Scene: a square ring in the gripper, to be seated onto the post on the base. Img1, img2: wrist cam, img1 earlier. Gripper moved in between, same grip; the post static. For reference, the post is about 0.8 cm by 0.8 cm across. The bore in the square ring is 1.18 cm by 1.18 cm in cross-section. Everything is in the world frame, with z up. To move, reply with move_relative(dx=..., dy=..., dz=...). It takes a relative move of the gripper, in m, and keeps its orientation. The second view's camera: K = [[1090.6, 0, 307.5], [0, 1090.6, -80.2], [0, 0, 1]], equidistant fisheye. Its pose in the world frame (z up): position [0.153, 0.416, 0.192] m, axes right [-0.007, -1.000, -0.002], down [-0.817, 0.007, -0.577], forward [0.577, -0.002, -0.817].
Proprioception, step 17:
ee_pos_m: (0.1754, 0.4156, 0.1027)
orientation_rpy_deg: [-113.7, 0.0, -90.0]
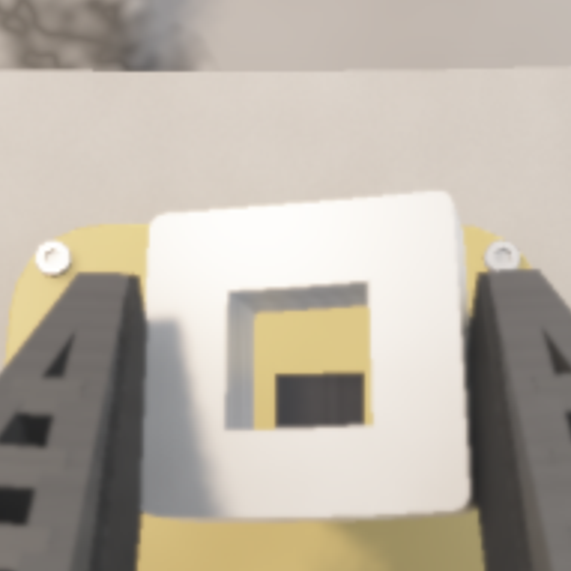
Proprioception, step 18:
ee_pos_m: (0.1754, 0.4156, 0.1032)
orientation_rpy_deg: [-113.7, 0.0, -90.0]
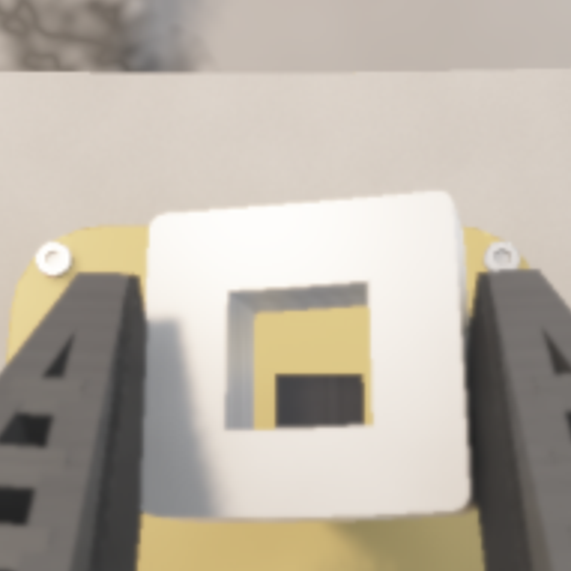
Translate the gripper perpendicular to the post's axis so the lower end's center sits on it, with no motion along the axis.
move_relative(dx=-0.0030, dy=0.0001, dz=0.0000)
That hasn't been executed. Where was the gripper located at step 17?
(0.1754, 0.4156, 0.1027)
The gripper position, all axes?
(0.1754, 0.4156, 0.1032)
